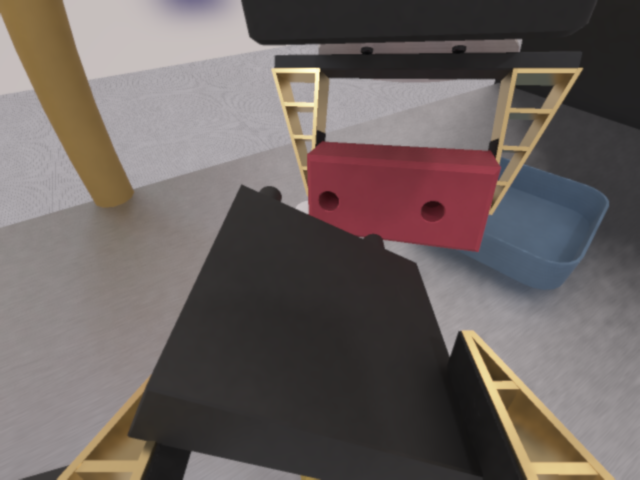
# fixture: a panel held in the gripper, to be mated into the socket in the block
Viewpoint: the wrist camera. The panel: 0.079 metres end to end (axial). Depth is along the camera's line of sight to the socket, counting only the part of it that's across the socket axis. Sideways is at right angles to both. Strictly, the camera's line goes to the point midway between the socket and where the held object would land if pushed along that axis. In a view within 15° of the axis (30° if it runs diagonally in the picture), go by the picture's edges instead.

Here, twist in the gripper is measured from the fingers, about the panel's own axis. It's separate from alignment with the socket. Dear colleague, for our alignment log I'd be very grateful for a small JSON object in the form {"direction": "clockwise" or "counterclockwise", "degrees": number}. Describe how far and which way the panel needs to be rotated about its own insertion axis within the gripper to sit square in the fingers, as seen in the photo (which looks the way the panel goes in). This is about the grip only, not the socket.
{"direction": "counterclockwise", "degrees": 29}
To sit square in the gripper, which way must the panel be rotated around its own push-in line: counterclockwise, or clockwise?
It must be rotated counterclockwise, by 29 degrees.
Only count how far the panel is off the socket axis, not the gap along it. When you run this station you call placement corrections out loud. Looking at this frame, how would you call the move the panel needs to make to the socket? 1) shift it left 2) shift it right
2
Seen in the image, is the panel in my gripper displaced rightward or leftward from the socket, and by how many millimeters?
Leftward, 17.0 mm
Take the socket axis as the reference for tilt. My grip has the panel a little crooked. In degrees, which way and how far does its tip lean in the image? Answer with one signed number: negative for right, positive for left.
16°
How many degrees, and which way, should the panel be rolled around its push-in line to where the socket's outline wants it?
29° counterclockwise.
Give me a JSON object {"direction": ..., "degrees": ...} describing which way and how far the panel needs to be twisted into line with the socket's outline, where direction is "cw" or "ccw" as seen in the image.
{"direction": "ccw", "degrees": 29}
